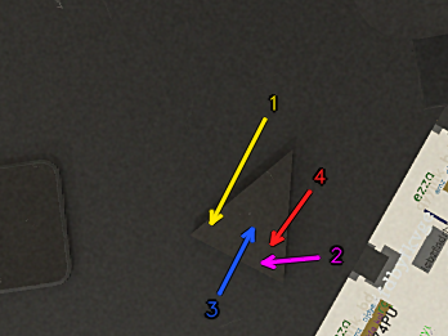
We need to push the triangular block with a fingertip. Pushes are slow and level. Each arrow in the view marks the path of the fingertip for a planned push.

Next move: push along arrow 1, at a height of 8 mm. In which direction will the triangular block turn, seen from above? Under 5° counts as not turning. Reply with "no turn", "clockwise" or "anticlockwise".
anticlockwise
